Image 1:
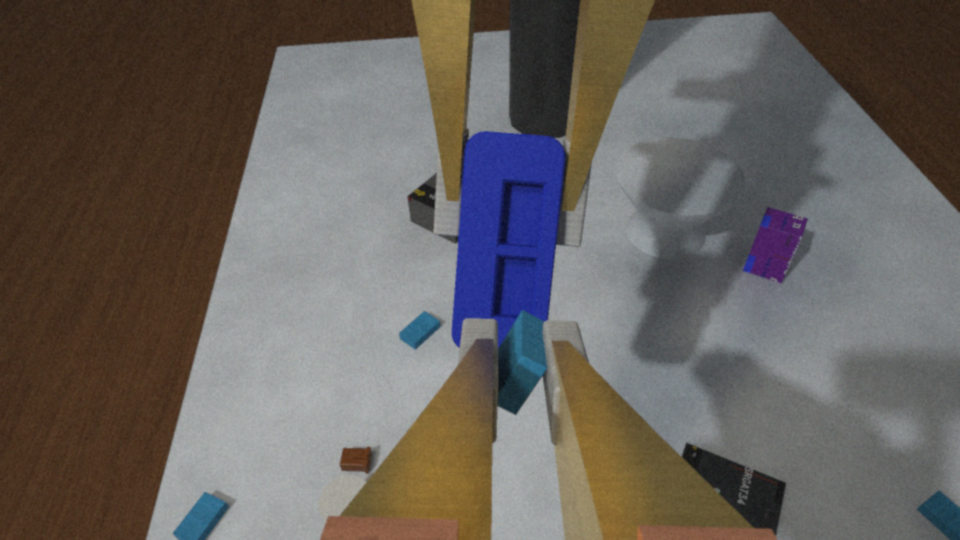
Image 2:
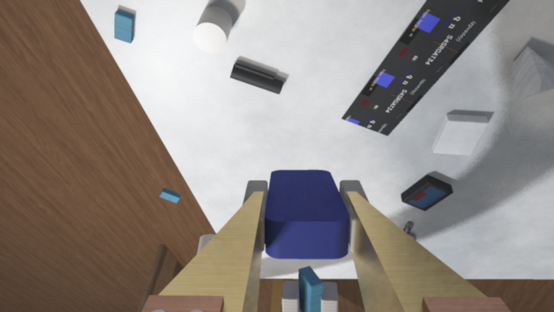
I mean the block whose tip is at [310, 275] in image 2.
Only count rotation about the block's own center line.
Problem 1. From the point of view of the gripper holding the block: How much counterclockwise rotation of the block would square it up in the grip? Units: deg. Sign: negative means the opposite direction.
+27.6

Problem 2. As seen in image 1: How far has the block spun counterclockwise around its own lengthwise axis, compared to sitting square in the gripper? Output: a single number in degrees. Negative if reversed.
-27.6

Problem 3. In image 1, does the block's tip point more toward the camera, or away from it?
away

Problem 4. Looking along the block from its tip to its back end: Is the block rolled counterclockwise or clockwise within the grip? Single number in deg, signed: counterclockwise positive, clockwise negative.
+27.6
